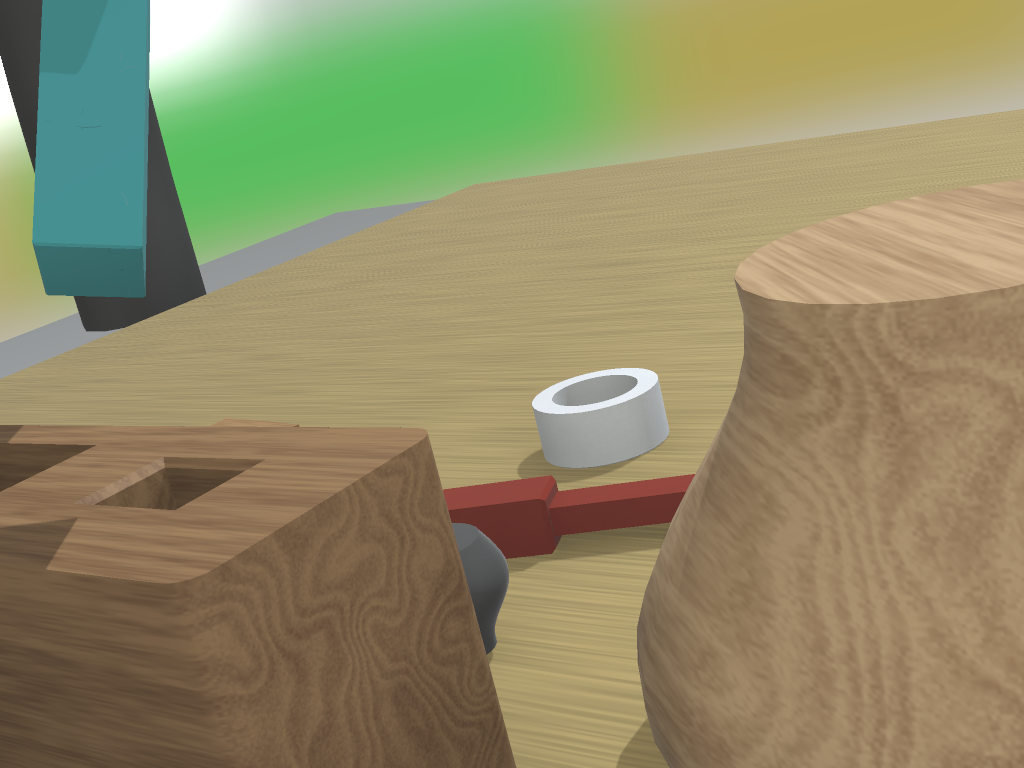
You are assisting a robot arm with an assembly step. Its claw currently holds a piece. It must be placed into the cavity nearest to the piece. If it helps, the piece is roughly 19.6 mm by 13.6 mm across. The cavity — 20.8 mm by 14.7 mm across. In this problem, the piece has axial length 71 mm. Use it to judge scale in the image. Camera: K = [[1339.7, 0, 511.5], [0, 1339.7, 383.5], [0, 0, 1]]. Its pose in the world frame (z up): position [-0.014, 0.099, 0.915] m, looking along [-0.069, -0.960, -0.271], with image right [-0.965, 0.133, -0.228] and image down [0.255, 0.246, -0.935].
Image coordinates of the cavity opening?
(168, 481)

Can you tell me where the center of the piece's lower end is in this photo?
(92, 273)

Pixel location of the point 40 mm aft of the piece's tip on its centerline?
(99, 10)

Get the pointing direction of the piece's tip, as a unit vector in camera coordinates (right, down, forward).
[0.06, 0.96, -0.27]

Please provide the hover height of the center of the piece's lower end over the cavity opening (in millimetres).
32 mm

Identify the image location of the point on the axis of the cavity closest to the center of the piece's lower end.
(99, 267)

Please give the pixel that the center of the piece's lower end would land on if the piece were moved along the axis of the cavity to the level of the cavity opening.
(163, 491)

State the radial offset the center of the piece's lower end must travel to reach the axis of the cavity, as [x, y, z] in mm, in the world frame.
[-0.4, -4.0, 0.0]

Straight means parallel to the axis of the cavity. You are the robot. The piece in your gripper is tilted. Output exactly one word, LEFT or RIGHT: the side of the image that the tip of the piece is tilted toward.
LEFT

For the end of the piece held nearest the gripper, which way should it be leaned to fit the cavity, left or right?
left

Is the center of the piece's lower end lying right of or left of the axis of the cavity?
Left

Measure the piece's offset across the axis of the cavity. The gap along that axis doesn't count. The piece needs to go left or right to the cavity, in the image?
Right

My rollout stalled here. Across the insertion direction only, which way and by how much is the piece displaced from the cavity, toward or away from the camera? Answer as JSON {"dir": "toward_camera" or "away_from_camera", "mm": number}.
{"dir": "toward_camera", "mm": 4}

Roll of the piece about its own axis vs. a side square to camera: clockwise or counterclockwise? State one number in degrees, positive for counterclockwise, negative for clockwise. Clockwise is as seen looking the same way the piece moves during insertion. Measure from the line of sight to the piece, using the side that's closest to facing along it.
-4

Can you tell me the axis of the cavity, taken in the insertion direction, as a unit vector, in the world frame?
[0.00, 0.00, -1.00]

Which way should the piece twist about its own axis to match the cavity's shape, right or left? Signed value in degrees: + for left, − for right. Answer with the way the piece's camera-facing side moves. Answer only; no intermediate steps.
-36

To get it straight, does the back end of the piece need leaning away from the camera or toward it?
Toward the camera

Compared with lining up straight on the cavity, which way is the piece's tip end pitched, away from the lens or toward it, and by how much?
Toward the lens, 28°

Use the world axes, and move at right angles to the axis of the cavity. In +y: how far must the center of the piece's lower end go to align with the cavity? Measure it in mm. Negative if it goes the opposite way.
-4
